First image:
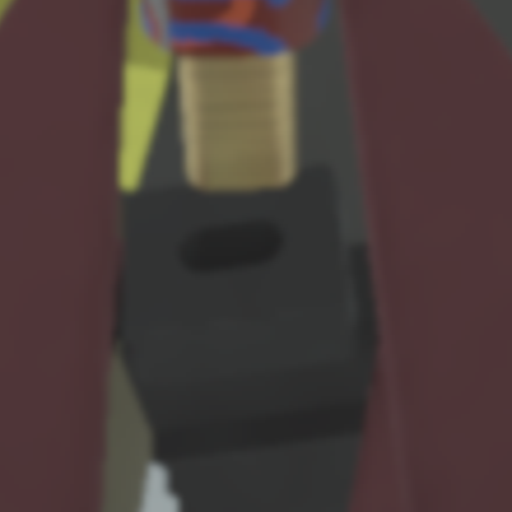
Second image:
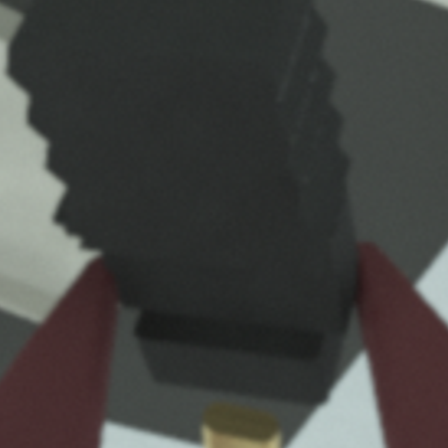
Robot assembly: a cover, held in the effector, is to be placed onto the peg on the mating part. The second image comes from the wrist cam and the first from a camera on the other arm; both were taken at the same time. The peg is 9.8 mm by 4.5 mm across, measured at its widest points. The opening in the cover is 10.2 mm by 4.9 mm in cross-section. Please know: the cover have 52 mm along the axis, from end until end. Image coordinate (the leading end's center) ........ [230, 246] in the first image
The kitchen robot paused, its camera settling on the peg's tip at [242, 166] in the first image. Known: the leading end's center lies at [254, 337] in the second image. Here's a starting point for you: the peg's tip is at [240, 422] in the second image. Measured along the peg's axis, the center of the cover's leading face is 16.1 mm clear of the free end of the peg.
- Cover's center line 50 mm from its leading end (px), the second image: [162, 17]
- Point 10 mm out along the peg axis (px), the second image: [238, 380]
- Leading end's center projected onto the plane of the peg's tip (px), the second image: [256, 407]
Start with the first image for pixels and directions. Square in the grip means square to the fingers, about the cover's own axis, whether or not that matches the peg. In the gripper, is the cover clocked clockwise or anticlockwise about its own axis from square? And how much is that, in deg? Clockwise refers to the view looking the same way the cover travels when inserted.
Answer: Clockwise, 17°
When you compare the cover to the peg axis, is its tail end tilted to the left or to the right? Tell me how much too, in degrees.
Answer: Right, 9°
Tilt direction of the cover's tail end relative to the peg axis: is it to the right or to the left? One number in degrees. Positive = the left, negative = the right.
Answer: -9
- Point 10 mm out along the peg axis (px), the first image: [244, 231]
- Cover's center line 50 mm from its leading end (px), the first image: [310, 494]
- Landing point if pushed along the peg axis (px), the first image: [225, 144]
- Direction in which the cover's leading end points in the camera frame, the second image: [0.17, 0.72, 0.68]
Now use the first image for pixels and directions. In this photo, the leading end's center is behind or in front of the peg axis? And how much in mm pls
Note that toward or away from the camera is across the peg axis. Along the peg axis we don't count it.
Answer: Behind, 2.5 mm
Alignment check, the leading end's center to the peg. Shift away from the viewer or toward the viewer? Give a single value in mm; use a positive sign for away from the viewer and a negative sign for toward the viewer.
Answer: -2.5
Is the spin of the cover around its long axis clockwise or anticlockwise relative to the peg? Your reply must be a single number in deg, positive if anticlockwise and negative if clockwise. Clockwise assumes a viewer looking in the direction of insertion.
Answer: -1
